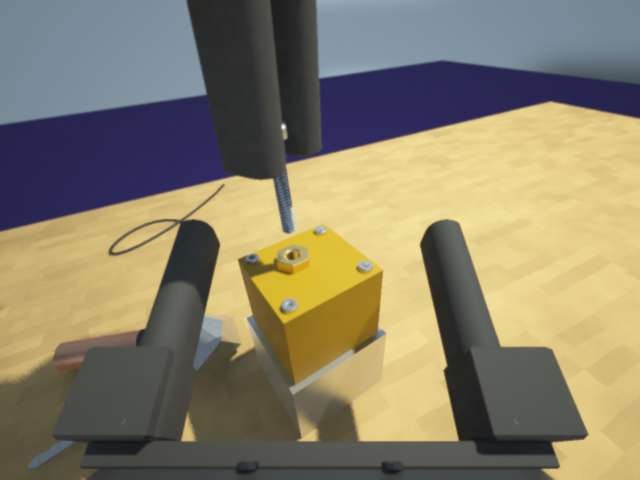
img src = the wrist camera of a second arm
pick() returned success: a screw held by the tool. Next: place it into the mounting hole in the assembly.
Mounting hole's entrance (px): (292, 254)
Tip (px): (289, 229)
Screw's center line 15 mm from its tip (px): (284, 199)
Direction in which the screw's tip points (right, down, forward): [0.08, 0.77, 0.63]
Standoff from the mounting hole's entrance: 13.2 mm
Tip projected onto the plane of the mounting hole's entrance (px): (292, 254)
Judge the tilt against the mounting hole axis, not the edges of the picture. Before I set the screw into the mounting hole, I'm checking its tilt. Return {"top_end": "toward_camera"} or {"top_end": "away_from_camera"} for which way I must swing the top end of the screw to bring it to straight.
{"top_end": "away_from_camera"}
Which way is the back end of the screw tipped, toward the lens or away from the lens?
Toward the lens
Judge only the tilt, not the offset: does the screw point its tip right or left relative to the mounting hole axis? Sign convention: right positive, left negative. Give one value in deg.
2
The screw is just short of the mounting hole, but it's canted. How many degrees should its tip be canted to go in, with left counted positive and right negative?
+2°
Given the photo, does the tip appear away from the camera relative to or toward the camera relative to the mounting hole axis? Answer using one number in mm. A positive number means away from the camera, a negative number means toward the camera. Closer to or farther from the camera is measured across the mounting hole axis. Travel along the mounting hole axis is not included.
-0.1
